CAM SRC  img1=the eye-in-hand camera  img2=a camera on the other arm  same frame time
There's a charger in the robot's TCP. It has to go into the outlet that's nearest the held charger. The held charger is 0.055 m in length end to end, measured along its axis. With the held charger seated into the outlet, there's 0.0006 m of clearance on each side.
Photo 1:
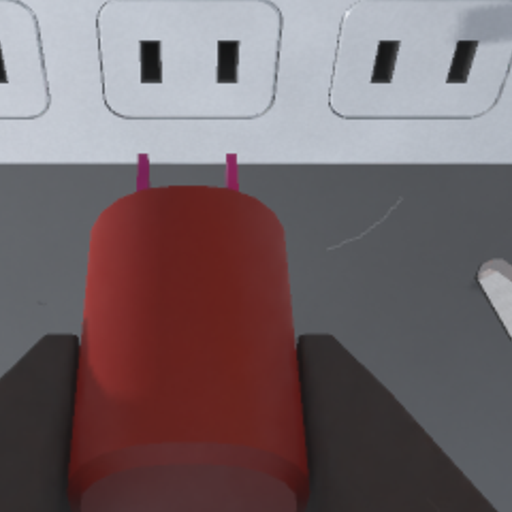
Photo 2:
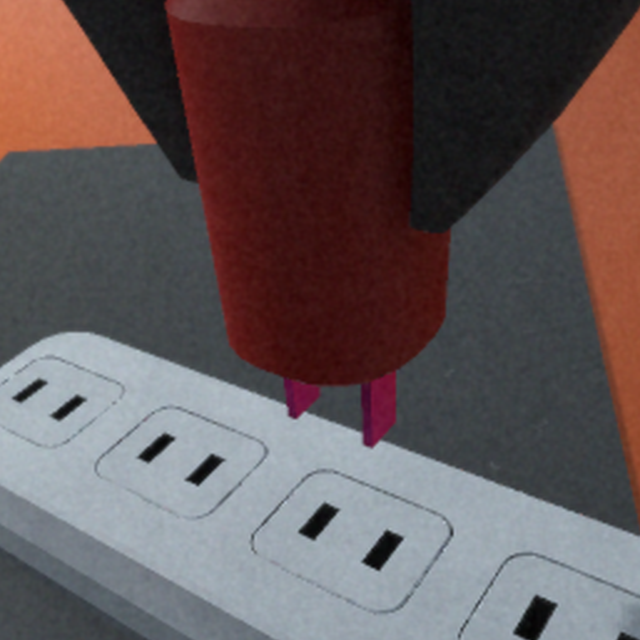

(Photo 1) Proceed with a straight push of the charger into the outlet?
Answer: Yes. It's lined up and straight, so slide it straight in.

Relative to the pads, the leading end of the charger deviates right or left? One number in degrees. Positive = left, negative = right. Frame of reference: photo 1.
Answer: 0
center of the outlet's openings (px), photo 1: [189, 62]
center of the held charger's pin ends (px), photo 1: [187, 168]
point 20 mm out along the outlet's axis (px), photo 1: [189, 143]
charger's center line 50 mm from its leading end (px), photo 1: [188, 475]
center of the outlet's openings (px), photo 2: [350, 535]
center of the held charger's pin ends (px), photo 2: [341, 421]
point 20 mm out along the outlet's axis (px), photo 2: [345, 448]
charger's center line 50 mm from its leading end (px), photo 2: [317, 21]
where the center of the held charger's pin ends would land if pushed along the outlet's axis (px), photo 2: [348, 535]
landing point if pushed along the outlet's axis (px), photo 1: [187, 63]
